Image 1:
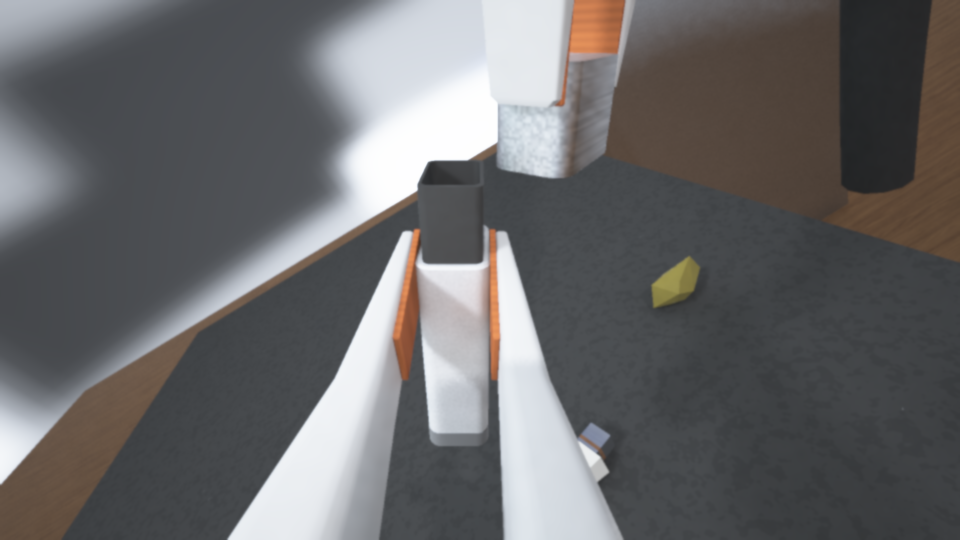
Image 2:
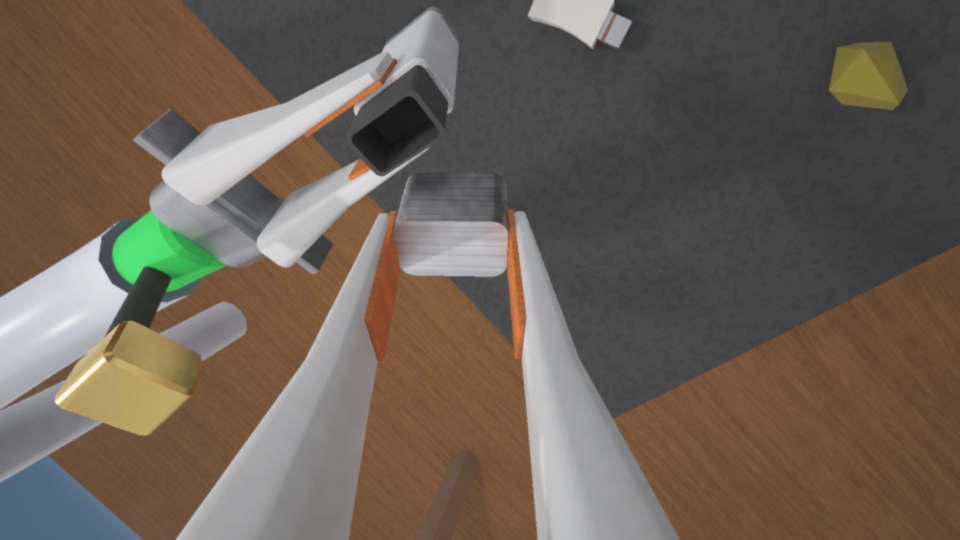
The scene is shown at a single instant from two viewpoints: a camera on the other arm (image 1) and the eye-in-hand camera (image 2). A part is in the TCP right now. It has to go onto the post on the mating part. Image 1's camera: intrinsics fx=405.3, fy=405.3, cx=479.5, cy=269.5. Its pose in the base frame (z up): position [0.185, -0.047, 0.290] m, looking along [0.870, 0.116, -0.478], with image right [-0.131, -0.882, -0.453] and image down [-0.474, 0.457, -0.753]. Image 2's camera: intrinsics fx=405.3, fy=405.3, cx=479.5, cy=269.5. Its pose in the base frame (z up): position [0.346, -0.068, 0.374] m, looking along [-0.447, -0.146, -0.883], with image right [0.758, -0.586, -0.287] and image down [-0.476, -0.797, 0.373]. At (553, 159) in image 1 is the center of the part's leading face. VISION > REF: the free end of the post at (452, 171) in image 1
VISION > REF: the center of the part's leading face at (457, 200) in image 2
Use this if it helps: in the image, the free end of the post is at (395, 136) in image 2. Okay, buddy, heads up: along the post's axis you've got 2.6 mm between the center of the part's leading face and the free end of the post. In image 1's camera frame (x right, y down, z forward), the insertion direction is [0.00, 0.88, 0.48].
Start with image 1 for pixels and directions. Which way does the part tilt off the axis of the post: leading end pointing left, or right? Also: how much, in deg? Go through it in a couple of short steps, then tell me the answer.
Leading end at (553, 159)
10 mm back along its center line: (555, 120)
If it were straight, that would be at (556, 119)
The difference has a component of 0.5 px left
At about 3.91 px/mm, that's 0.5 / 3.91 = 0.1 mm
Its rear end leans asin(0.1 / 10) = 1° that way, so its leading end points right
Answer: 1 deg right
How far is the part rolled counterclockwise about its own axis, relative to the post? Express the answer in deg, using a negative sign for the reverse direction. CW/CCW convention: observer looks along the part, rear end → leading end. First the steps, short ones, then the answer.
Across its leading end, its midline runs from (519, 153) to (589, 164)
Matched to the post, that would run from (514, 159) to (591, 158)
So it's rolled about 33° clockwise
Answer: -33
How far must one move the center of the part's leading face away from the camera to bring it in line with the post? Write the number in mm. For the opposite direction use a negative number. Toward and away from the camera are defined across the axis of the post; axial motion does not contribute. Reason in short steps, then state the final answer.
Image 1: leading end at (553, 159), post at (452, 171)
Image 2: leading end at (457, 200), post at (395, 136)
Let g be the gap along the axis, d the offset away from image 1's camera, and s the offset to the right in image 1
s ≈ 26.7 mm
In image 1 it looks 2.9 mm out along the axis: 0.97 g + 0.26 d - 0.03 s = 2.9
In image 2 it looks 11.8 mm out along the axis: 0.47 g - 0.71 d + 0.53 s = 11.8
Solving: g = 2.5 mm, d = 5.0 mm
Answer: -5.0
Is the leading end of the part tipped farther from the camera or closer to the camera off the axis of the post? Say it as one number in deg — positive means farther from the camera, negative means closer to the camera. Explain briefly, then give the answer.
If it were straight, the part would be seen about 77° from end-on
It's seen about 75° from end-on
Its rear end leans 77 - 75 = 2° closer to the camera, so its leading end points farther from the camera
Answer: 2
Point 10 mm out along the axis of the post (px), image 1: (451, 132)
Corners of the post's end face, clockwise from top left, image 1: (427, 159), (483, 159), (484, 187), (415, 187)
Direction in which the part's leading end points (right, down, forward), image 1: [0.02, 0.86, 0.51]
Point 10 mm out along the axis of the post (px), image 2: (390, 153)
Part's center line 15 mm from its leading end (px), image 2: (454, 229)
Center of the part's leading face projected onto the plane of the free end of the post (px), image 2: (457, 195)
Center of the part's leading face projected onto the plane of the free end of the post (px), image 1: (552, 168)
